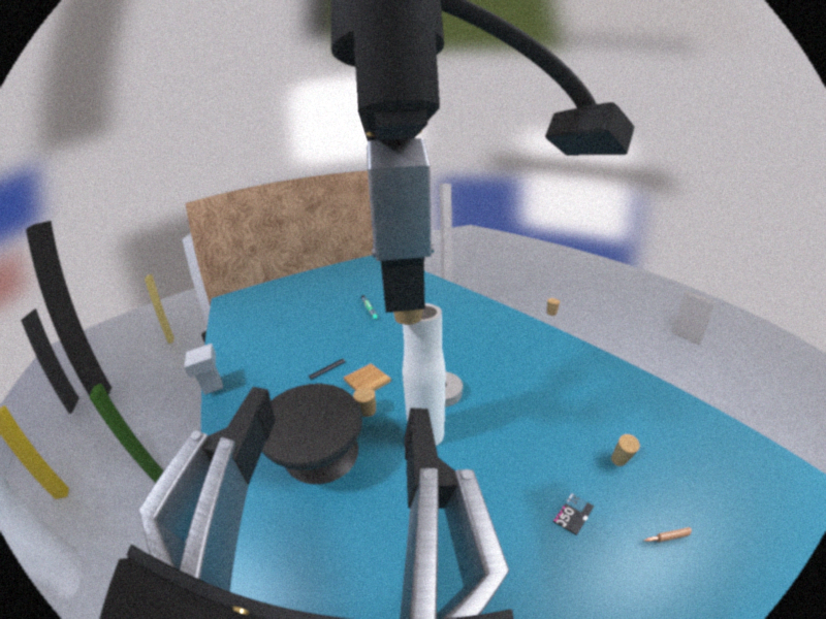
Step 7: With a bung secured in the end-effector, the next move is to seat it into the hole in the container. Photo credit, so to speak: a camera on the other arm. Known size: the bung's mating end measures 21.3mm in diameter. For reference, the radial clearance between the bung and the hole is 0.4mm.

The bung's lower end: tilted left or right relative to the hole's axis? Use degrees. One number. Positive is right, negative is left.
0

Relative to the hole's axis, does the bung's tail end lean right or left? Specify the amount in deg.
0°

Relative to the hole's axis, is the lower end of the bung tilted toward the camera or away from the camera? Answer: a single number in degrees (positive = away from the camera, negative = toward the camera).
0

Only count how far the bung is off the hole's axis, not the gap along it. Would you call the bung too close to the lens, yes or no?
Yes

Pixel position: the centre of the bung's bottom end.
(408, 318)

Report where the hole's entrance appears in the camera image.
(421, 312)

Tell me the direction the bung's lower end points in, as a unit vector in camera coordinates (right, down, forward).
[0.05, 0.89, 0.44]

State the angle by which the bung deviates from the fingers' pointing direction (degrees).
0°

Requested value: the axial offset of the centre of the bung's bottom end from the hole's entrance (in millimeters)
3.1 mm

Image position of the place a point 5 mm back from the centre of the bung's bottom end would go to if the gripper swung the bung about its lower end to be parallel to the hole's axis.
(408, 311)

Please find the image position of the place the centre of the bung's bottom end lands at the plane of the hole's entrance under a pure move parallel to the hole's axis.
(408, 322)

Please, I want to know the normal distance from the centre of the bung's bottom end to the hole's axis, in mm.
17.1 mm
